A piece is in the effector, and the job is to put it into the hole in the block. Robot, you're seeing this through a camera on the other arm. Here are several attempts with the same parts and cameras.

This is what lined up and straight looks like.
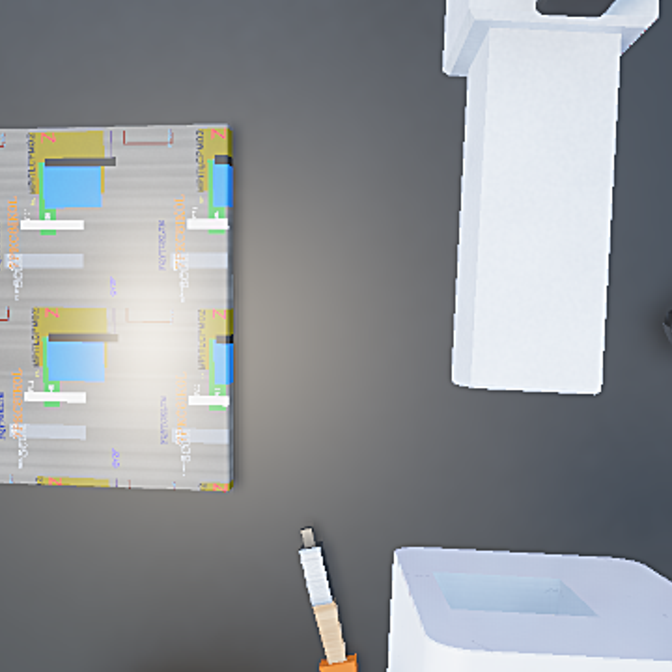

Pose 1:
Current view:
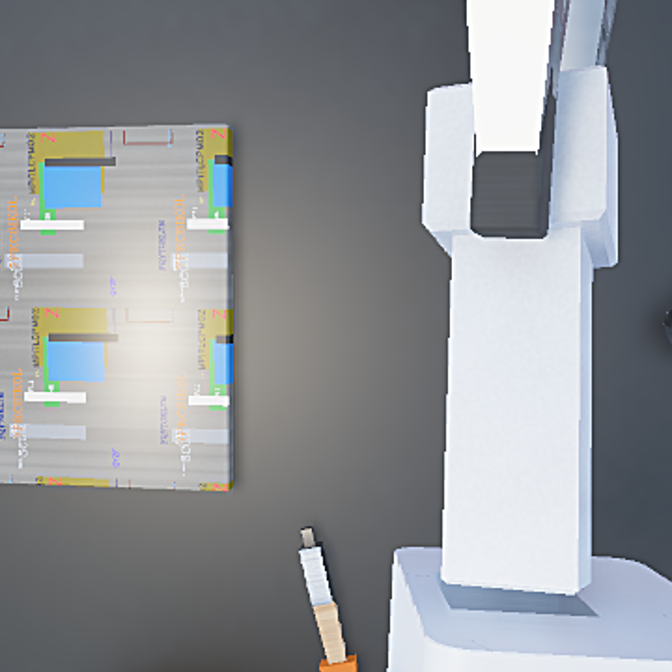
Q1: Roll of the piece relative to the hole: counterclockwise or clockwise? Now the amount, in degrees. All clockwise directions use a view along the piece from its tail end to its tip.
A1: 23° clockwise
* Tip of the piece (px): [518, 585]
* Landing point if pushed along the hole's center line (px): [517, 602]
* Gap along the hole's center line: 2.5 mm

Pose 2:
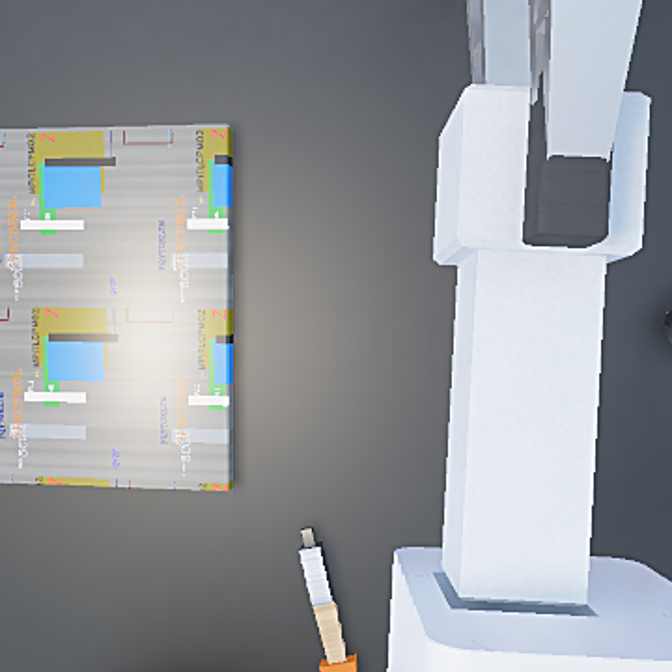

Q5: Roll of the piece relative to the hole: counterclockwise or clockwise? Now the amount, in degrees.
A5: 0°
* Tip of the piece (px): [508, 587]
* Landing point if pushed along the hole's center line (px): [508, 588]
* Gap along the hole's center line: 0.1 mm

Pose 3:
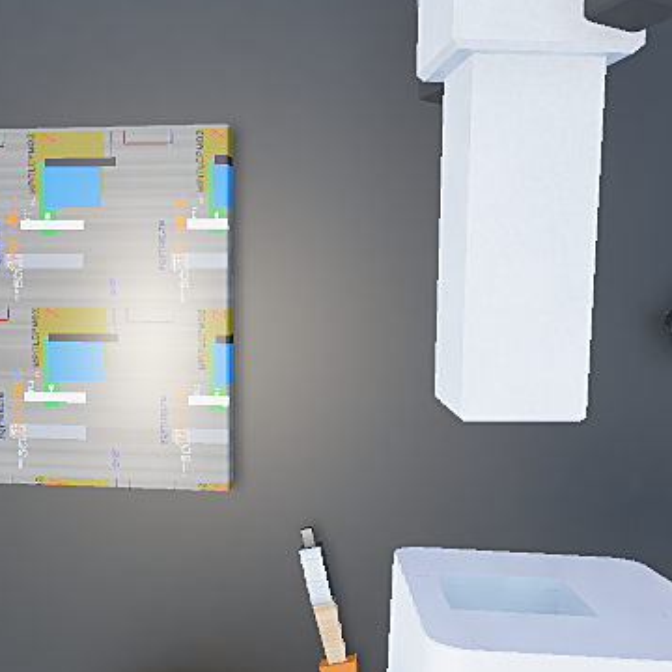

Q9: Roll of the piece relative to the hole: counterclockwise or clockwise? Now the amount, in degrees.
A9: 4° counterclockwise
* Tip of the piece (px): [505, 409]
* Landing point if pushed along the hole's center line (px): [495, 587]
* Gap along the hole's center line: 26.6 mm

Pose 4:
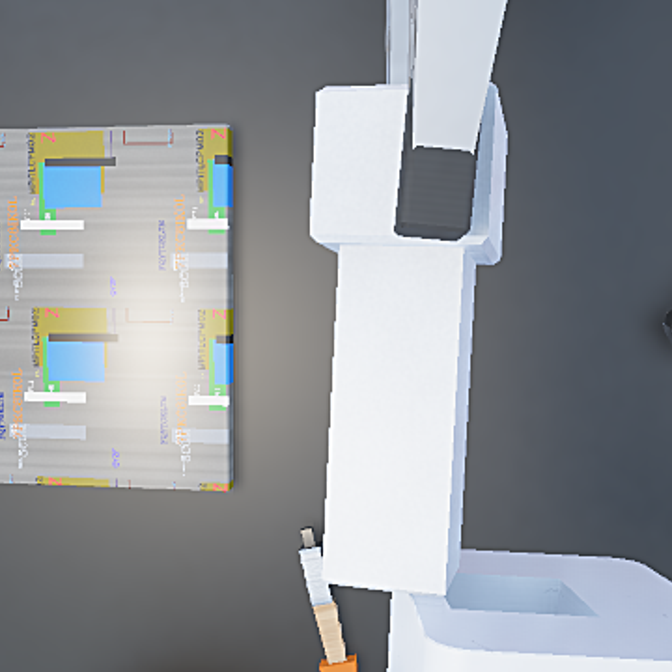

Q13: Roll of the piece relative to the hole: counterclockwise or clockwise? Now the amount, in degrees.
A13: 15° clockwise
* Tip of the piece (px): [393, 576]
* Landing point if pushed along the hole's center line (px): [393, 579]
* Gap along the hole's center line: 0.4 mm

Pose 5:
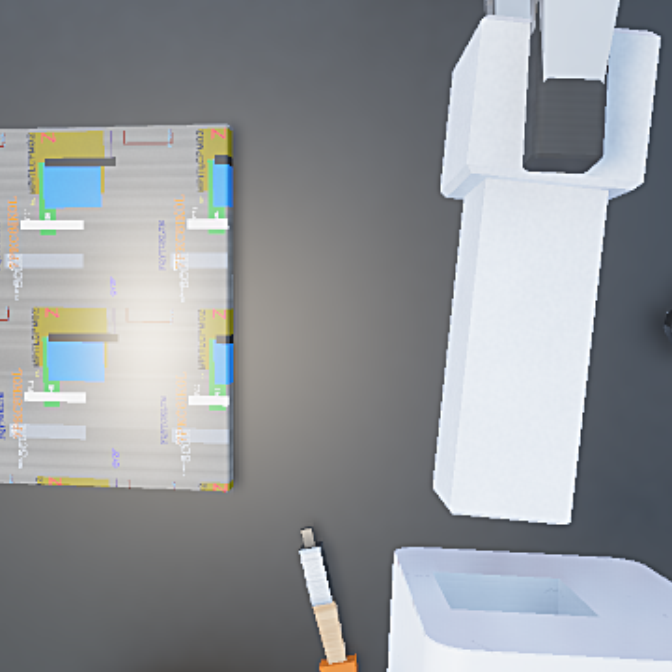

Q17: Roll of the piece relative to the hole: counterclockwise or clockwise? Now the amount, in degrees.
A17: 1° counterclockwise
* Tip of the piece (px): [496, 507]
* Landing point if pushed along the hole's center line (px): [492, 577]
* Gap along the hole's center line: 11.0 mm

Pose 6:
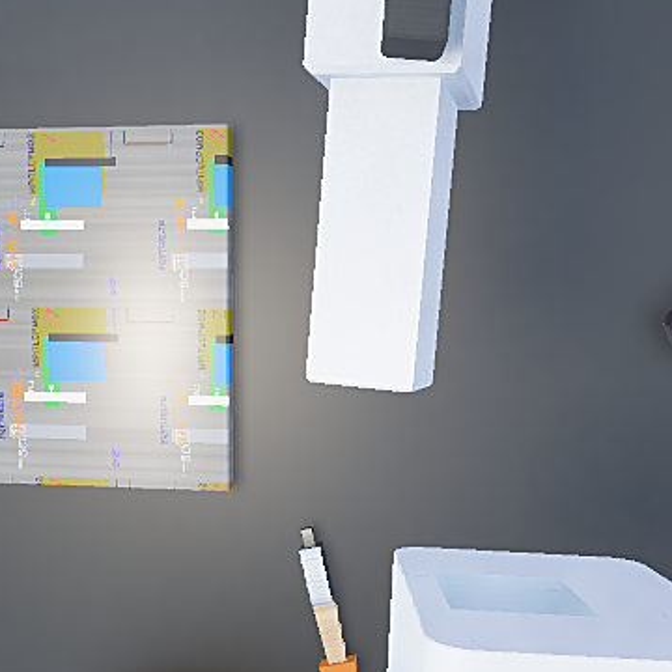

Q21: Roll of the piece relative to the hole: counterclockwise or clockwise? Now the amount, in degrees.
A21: 17° clockwise
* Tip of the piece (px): [371, 384]
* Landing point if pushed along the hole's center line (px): [362, 553]
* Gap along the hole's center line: 28.8 mm

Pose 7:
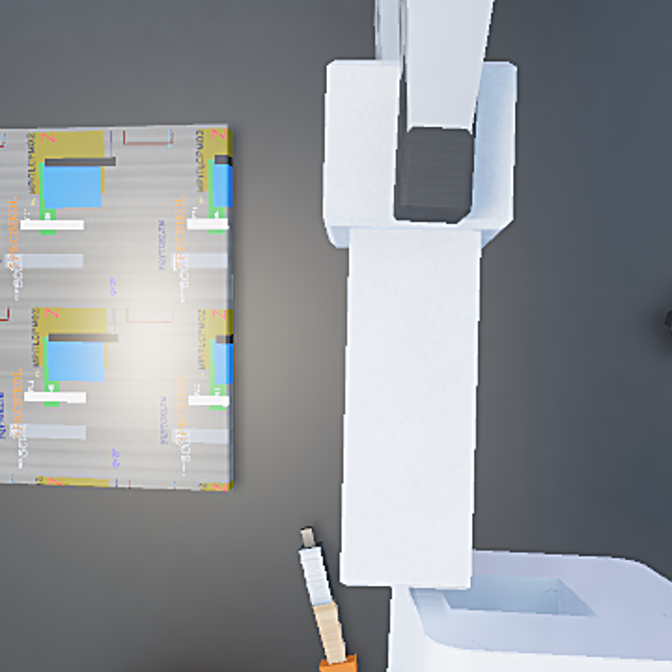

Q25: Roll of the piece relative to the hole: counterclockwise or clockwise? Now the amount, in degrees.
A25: 3° clockwise
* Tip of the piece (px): [402, 572]
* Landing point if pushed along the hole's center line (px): [401, 586]
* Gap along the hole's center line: 2.1 mm
